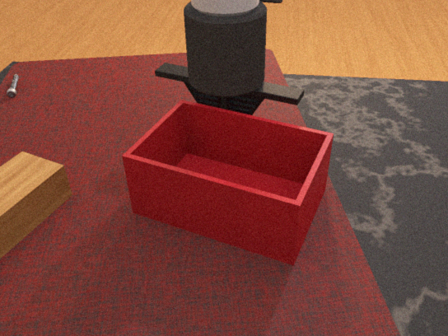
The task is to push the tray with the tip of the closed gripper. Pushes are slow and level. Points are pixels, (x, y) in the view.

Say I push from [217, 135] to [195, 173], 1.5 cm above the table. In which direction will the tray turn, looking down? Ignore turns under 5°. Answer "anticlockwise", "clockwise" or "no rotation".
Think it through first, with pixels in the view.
In the view, it goes mostly down.
The center of mass is at [231, 180]. Projected to the push's height, it's at [231, 186].
The push's line passes left of the center of mass.
Pushing down, left of the center of mass, turns it counterclockwise.
Answer: anticlockwise
